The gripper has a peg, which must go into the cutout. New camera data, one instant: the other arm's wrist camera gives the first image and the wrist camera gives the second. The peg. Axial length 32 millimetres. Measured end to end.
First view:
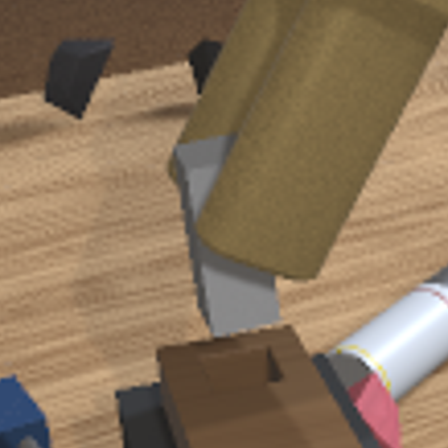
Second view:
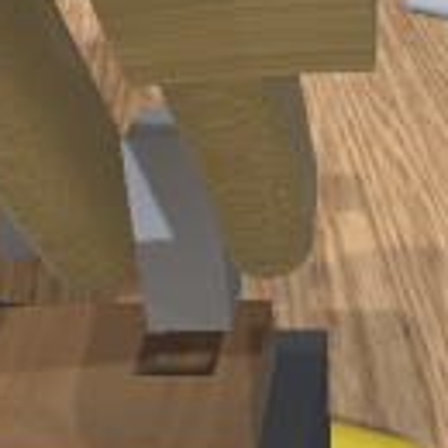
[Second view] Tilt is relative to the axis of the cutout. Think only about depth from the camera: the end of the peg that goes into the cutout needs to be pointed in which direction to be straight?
Away from the camera
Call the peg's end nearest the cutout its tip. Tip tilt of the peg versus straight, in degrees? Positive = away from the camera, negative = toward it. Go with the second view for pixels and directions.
-3°
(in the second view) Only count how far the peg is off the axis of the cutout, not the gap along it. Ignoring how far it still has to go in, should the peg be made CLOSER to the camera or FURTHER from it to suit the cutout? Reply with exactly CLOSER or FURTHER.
FURTHER
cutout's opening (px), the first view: (241, 368)
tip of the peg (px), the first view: (238, 314)
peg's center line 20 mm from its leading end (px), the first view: (223, 214)
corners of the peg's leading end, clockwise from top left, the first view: (198, 307), (263, 291), (281, 321), (213, 338)
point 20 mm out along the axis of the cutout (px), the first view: (232, 269)
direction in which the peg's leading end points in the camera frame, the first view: [0.04, 0.92, 0.40]
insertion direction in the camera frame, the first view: [-0.01, 0.93, 0.37]
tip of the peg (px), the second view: (196, 308)
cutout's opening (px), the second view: (181, 349)
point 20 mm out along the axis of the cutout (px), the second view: (165, 247)
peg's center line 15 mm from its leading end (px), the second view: (187, 224)
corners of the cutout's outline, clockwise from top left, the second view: (150, 326), (226, 325), (213, 374), (134, 374)
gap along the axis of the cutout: 9.0 mm
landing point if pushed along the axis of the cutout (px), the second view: (202, 353)
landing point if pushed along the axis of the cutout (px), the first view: (242, 357)
